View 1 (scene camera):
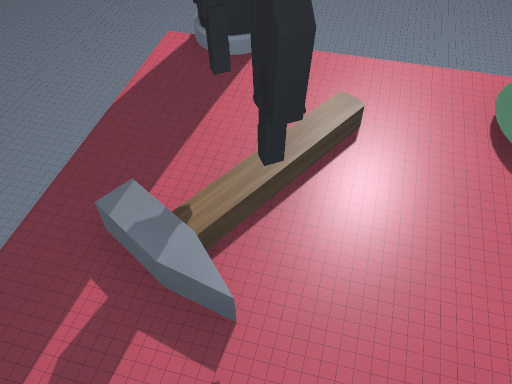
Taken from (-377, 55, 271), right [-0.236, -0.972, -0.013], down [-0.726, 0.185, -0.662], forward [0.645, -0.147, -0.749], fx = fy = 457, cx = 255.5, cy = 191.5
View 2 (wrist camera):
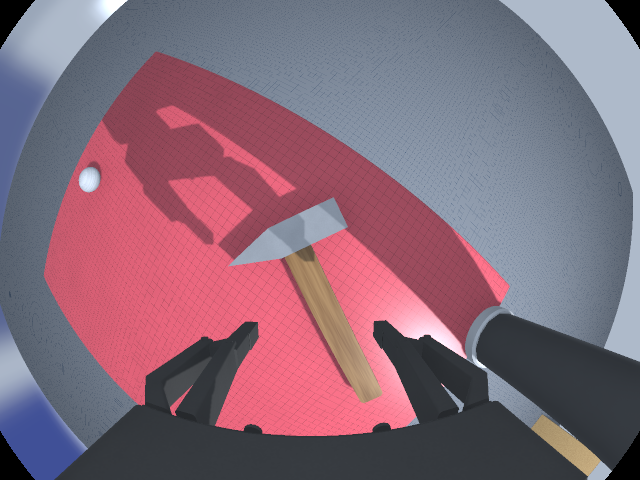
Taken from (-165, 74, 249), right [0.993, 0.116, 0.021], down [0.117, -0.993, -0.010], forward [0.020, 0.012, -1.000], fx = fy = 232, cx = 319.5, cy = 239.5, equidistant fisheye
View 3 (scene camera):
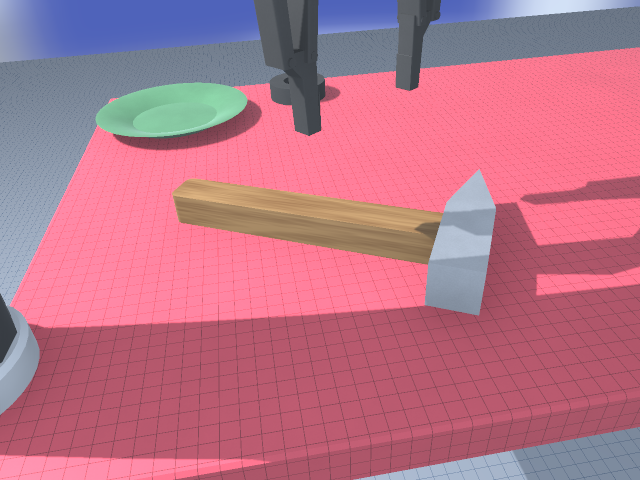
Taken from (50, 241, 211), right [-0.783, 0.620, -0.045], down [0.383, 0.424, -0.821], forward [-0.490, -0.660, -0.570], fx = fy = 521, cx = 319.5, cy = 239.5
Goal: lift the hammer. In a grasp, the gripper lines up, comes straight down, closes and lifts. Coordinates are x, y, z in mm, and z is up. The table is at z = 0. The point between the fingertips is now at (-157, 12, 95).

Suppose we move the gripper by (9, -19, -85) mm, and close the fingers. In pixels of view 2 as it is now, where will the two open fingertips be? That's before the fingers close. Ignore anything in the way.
(283, 318) and (359, 317)

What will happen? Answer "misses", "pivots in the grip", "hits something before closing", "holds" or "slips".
pivots in the grip

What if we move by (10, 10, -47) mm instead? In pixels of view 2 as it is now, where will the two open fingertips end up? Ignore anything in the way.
(282, 302) and (373, 300)

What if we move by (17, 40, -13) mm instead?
(288, 275) and (397, 273)
